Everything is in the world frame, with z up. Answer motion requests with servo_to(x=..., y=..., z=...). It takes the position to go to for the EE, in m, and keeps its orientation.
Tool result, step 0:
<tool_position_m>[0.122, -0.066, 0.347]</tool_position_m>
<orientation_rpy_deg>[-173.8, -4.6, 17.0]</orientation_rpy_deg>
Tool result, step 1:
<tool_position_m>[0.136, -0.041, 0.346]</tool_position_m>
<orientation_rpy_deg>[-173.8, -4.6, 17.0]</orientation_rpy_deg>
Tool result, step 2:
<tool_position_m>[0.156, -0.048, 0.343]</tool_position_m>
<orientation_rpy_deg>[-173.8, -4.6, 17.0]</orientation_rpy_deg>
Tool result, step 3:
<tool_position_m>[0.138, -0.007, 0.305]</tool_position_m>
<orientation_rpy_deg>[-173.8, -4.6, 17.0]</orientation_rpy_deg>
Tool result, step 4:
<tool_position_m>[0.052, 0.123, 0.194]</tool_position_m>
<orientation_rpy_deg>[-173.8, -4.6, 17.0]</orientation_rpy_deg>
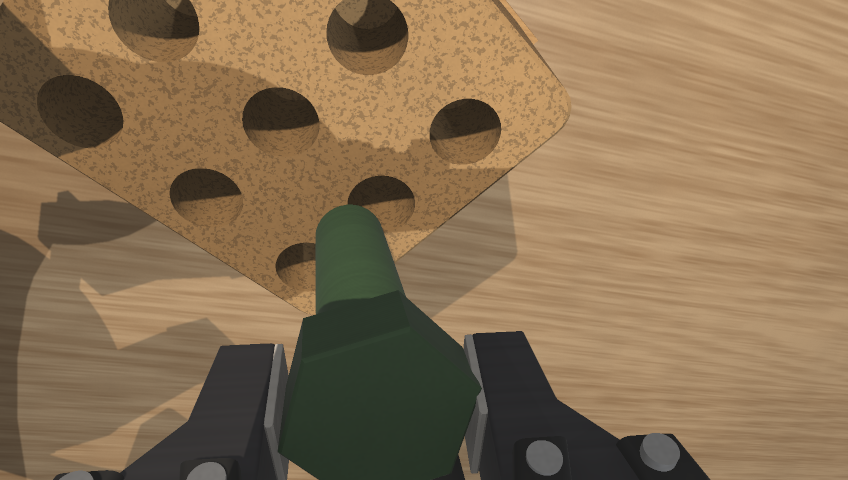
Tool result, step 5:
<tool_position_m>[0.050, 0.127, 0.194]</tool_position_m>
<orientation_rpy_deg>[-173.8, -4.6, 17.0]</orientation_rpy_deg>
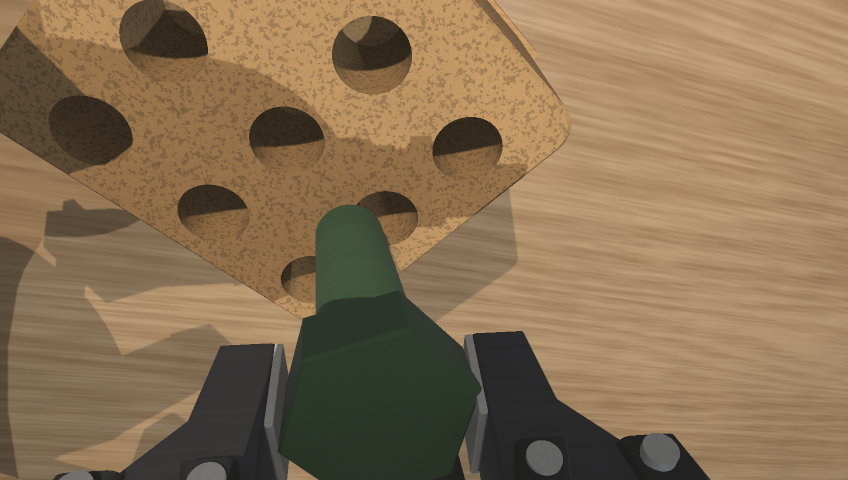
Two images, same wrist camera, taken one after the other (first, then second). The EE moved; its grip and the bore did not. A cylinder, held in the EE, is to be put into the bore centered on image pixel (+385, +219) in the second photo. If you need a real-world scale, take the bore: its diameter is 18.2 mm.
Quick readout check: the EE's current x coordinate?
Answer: 0.050
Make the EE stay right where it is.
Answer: servo_to(x=0.050, y=0.127, z=0.194)
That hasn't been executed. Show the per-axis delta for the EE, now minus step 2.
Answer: [-0.106, 0.175, -0.149]
